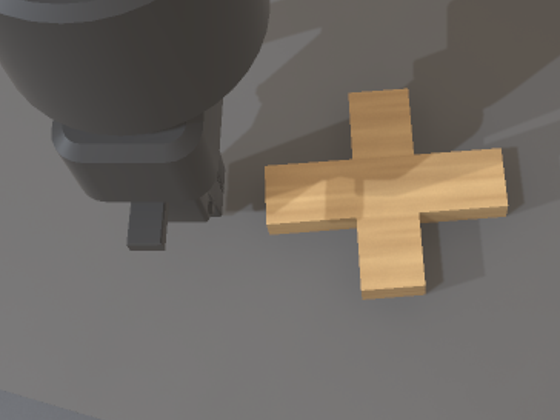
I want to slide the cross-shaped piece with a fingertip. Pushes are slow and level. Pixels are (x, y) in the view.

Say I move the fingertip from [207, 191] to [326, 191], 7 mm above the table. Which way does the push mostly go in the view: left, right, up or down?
right

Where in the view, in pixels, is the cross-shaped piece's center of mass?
[385, 191]

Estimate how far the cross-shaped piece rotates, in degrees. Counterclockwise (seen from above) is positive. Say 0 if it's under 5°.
0
